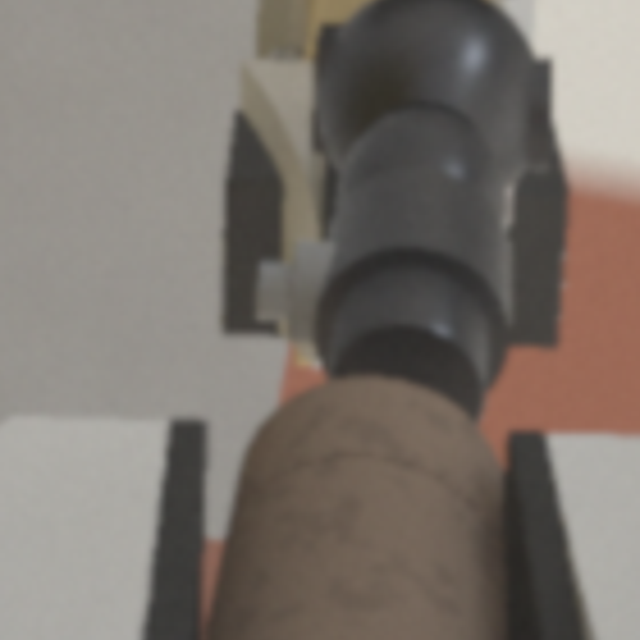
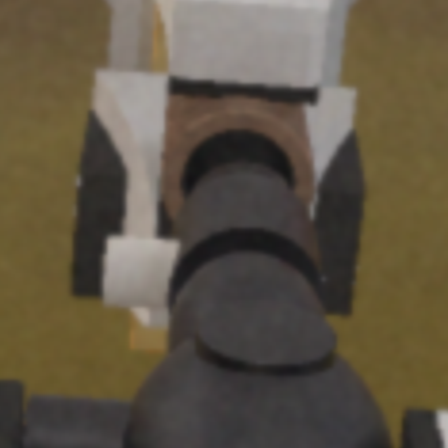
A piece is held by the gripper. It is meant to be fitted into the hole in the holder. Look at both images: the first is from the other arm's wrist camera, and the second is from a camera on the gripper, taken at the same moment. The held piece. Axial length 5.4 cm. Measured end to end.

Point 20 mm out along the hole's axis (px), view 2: (242, 272)
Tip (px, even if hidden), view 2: (241, 211)
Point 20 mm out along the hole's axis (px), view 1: (390, 309)
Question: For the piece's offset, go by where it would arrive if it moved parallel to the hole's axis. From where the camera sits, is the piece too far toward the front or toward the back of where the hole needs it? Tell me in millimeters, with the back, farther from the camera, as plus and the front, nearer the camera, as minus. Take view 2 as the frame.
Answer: -1.4 mm
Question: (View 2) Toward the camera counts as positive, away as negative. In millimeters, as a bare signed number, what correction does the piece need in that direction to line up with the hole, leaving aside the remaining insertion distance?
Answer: -1.4
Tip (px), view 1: (406, 394)
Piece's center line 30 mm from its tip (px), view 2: (249, 374)
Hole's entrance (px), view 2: (238, 183)
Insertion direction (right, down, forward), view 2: [-0.01, -0.20, 0.98]
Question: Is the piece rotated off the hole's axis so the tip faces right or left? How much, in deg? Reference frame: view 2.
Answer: 0°
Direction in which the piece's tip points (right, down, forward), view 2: [-0.01, -0.20, 0.98]
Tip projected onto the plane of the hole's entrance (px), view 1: (398, 495)
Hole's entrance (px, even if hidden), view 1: (372, 493)
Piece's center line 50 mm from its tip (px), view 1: (432, 66)
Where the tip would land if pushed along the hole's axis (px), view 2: (239, 169)
